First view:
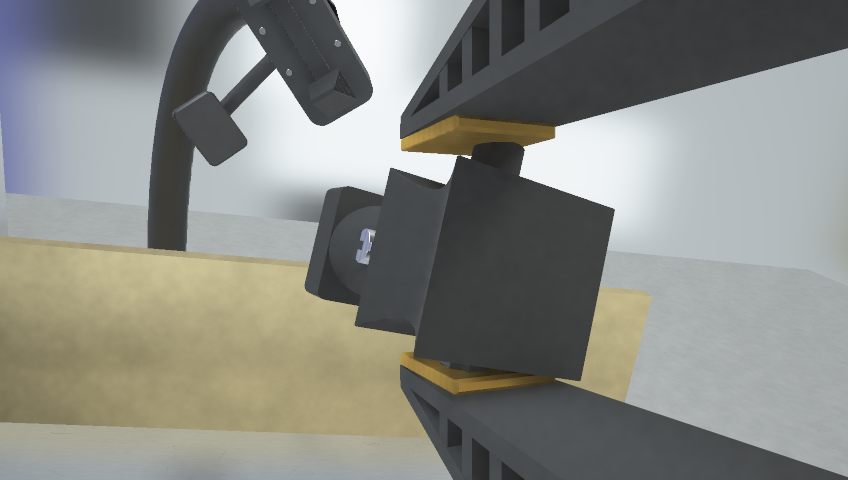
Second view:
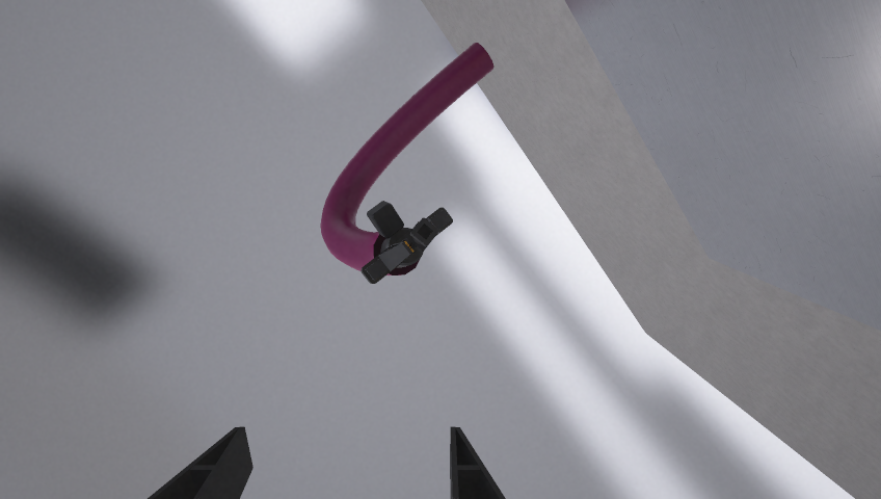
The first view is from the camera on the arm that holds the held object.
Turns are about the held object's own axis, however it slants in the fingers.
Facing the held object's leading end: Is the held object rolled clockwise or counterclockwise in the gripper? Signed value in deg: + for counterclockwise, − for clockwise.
13
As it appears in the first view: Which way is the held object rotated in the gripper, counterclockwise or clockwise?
clockwise
